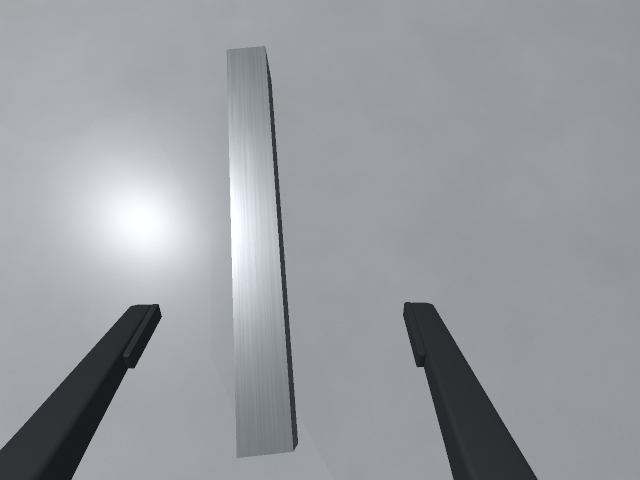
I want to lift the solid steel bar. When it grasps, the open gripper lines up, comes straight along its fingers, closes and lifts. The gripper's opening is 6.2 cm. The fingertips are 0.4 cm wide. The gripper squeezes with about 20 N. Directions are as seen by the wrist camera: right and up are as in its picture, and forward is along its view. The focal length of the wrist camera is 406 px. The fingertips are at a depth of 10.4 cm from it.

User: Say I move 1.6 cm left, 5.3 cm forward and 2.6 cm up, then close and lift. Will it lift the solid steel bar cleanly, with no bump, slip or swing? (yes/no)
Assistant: no

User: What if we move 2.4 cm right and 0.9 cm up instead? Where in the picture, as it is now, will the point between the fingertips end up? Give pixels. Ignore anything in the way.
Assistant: (374, 273)

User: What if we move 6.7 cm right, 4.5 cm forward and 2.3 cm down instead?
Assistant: (476, 350)
